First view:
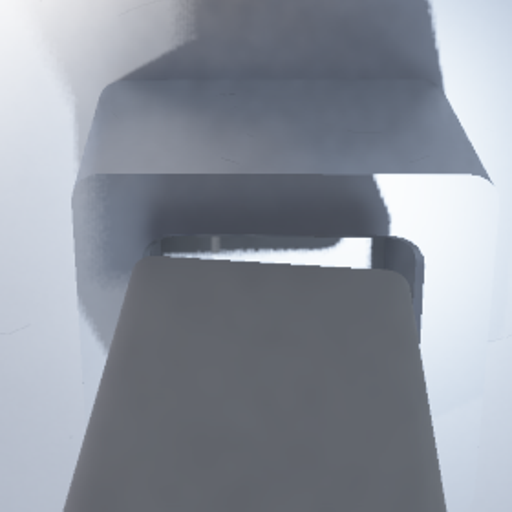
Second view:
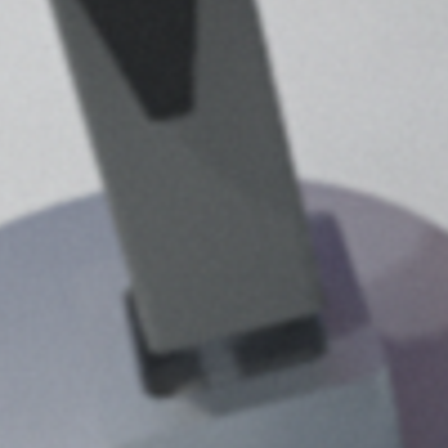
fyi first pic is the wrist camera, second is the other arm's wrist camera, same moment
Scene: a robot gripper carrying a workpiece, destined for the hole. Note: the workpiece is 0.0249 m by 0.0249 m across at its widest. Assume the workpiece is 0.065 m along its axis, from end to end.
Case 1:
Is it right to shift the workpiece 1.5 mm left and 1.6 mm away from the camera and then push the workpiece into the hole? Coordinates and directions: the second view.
Not yet. That move goes the wrong way. Tilt the workpiece's back end 5° towards the camera, pivoting on its tip. Shift the workpiece 1.5 mm left and 1.6 mm towards the camera. Then guide it straight in.
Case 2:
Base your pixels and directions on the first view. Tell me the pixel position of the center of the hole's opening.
(280, 353)
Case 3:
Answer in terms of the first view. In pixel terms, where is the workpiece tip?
(267, 377)
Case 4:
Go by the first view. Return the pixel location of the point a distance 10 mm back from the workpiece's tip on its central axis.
(263, 463)
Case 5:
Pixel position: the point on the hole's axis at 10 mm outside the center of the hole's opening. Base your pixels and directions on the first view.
(287, 431)
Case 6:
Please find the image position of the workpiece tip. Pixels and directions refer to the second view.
(227, 283)
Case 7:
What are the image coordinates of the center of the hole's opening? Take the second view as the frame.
(225, 319)
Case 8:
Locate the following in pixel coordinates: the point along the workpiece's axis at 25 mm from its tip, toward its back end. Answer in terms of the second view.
(189, 137)
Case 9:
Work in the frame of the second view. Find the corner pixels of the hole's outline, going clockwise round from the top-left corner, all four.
(124, 287), (295, 245), (329, 353), (149, 400)
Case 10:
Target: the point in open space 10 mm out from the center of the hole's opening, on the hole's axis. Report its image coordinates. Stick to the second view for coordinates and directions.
(211, 267)
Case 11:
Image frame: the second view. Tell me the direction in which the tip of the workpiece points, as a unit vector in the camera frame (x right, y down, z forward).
[0.06, 0.80, 0.59]
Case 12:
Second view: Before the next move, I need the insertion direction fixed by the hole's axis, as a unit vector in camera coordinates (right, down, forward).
[0.03, 0.76, 0.65]
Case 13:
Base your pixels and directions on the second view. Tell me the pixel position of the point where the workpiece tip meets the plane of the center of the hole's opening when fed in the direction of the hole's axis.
(233, 310)
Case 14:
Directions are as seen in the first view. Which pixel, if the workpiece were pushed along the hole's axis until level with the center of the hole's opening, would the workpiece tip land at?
(265, 340)
